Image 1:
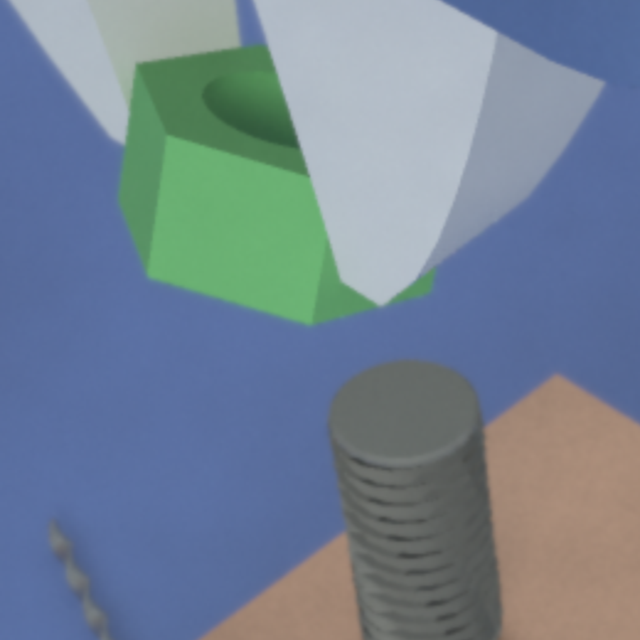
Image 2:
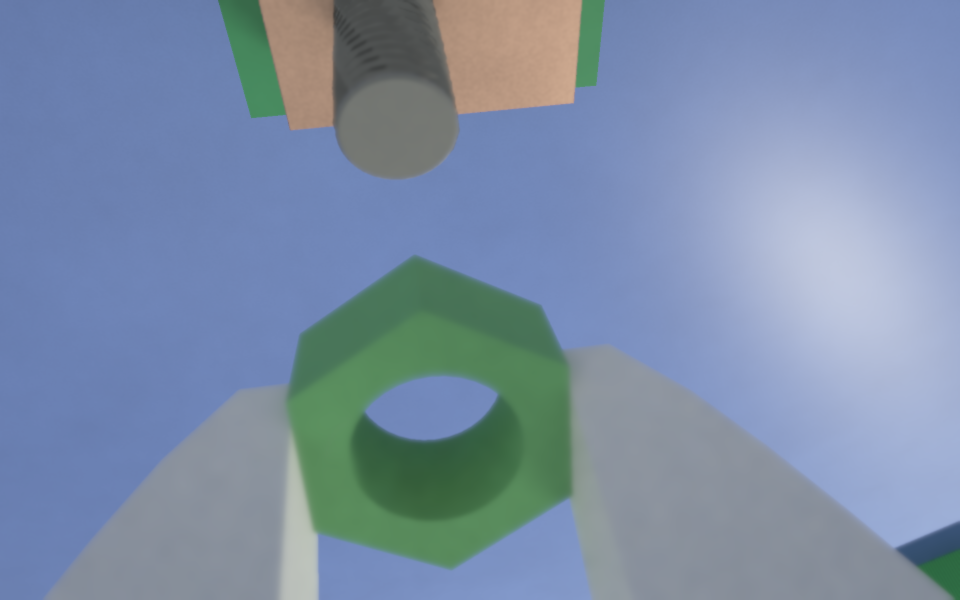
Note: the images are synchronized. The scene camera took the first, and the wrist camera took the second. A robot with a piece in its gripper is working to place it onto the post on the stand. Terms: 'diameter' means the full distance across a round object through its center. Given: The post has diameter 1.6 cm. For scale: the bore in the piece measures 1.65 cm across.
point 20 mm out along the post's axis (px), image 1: [383, 256]
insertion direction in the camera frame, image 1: [-0.01, 0.67, 0.74]
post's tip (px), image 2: [397, 131]
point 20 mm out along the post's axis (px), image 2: [409, 237]
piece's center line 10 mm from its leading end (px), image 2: [435, 429]
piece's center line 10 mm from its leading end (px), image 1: [290, 148]
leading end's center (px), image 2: [429, 378]
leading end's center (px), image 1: [273, 249]
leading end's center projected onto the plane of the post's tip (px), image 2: [409, 211]
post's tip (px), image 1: [403, 407]
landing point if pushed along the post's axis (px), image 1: [312, 476]
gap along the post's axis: 29.1 mm
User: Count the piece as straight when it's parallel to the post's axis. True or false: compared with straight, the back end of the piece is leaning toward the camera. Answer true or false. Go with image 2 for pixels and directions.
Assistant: true
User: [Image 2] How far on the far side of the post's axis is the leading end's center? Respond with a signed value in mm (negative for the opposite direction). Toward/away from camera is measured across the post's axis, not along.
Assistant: 12.8
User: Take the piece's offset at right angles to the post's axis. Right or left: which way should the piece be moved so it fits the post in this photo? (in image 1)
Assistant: right
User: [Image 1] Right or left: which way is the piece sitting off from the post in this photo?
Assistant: left
